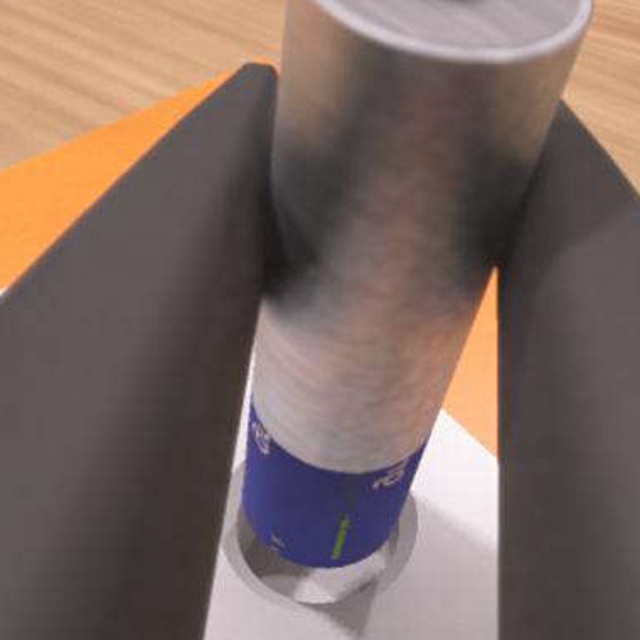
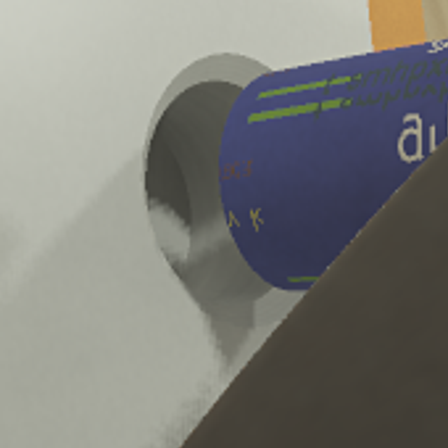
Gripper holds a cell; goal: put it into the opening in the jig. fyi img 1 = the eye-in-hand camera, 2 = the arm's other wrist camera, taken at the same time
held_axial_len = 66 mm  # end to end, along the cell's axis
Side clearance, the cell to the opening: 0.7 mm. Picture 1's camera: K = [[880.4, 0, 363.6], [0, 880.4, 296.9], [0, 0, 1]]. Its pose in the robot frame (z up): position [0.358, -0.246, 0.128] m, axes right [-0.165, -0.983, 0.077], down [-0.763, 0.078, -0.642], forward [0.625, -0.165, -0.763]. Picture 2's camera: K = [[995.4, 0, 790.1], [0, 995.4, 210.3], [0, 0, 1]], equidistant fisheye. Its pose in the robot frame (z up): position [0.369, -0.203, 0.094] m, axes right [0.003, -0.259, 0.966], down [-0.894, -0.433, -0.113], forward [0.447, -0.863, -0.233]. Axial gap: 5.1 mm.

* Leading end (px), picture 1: [322, 493]
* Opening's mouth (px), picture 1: [318, 515]
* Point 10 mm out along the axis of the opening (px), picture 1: [322, 473]
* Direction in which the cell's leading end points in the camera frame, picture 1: [-0.15, 0.65, 0.75]
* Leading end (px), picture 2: [287, 181]
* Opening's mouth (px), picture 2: [244, 189]
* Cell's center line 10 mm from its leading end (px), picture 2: [384, 168]
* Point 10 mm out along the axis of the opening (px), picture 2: [329, 173]
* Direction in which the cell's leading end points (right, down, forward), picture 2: [-0.98, 0.08, 0.17]
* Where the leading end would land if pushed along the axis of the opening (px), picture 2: [246, 188]
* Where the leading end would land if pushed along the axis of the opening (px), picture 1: [320, 513]
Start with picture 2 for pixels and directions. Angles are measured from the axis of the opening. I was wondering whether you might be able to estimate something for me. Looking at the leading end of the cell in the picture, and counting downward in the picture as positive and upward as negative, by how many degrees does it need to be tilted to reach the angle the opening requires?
+2°
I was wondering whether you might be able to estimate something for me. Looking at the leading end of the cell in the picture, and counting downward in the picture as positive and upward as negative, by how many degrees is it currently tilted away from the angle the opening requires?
-2°
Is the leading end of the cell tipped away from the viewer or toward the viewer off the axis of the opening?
Toward
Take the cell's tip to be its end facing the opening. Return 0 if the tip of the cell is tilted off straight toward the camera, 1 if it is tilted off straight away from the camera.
0
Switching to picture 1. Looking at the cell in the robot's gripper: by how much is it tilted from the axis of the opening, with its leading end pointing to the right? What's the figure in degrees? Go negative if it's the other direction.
-4
